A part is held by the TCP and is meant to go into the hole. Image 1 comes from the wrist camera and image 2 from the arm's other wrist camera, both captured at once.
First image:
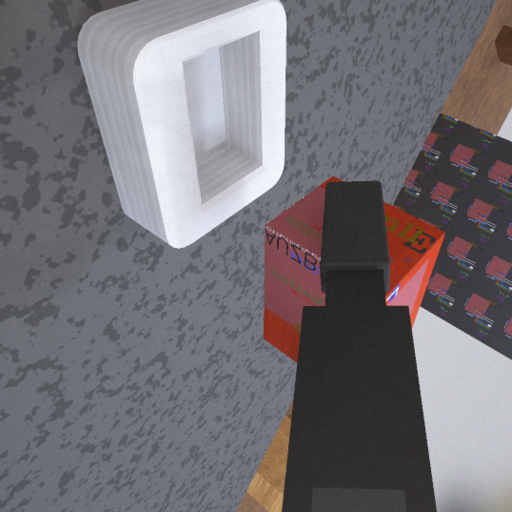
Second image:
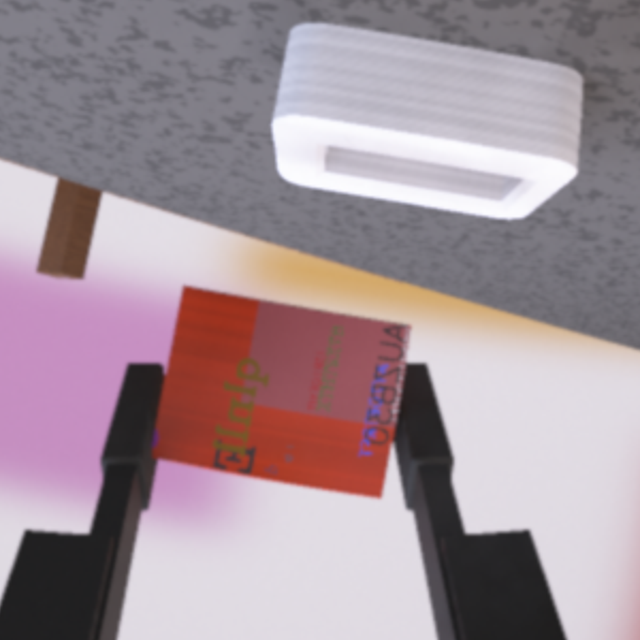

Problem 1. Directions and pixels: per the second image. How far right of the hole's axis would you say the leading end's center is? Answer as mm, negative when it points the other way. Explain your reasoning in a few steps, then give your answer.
Leading end at (296, 311), hole at (419, 180)
Gap along the axis ≈ 39.9 mm
Pushed straight in, it lands at (324, 147)
Its miss has a component of 98.8 px left
Scale that way ≈ 4.0 px/mm
Offset = 98.8 / 4.0 = 24.7 mm
Final answer: -24.7

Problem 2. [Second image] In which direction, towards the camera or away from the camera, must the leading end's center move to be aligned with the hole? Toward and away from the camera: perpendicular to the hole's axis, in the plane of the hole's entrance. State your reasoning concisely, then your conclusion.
The second image: leading end at (296, 311), hole at (419, 180)
The first image: leading end at (295, 261), hole at (233, 124)
Let g be the gap along the axis, d the offset away from the second image's camera, and s the offset to the right in the second image
s ≈ -24.7 mm
In the second image it looks 33.8 mm out along the axis: 0.96 g + 0.26 d + 0.02 s = 33.8
In the first image it looks 29.1 mm across the axis (down is positive): -0.68 d - 0.73 s = 29.1
Solving: g = 40.1 mm, d = -16.3 mm
Final answer: Away

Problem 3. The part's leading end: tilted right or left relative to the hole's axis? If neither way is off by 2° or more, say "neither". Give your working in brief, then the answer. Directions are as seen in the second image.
Leading end at (296, 311)
30 mm back along its center line: (272, 439)
If it were straight, that would be at (272, 439)
The difference has a component of 0.0 px right
At about 4.38 px/mm, that's 0.0 / 4.38 = 0.0 mm
Its back end leans asin(0.0 / 30) = 0° that way
Final answer: neither

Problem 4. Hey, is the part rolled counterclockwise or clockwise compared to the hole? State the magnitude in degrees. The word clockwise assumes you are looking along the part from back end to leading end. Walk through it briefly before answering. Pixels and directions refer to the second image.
Across its leading end, its midline runs from (190, 292) to (401, 329)
Matched to the hole, that would run from (191, 292) to (401, 329)
So it's rolled about 2° clockwise
Final answer: Clockwise, 2°

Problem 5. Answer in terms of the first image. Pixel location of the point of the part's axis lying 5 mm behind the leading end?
(308, 268)

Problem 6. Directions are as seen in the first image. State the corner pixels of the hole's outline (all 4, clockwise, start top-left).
(187, 64), (264, 32), (266, 167), (205, 207)

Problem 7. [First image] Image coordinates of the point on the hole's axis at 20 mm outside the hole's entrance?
(280, 147)

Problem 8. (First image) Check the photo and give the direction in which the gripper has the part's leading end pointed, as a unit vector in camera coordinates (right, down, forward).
[-0.79, -0.47, 0.39]

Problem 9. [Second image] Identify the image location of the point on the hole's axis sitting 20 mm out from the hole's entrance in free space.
(408, 255)

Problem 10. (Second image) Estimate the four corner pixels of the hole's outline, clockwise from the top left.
(324, 146), (529, 181), (500, 208), (322, 179)

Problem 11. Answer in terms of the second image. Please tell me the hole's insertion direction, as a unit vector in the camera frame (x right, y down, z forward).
[0.18, -0.96, 0.22]

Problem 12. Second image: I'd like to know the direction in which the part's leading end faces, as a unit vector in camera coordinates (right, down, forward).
[0.18, -0.96, 0.22]

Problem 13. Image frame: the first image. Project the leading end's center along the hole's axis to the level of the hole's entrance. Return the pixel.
(206, 206)

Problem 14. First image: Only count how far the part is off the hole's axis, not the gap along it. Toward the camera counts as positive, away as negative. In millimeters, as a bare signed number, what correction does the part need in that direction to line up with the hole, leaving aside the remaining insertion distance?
8.0

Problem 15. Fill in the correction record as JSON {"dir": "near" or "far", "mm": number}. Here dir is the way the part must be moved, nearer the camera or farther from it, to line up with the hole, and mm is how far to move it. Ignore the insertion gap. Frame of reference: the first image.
{"dir": "near", "mm": 8.0}
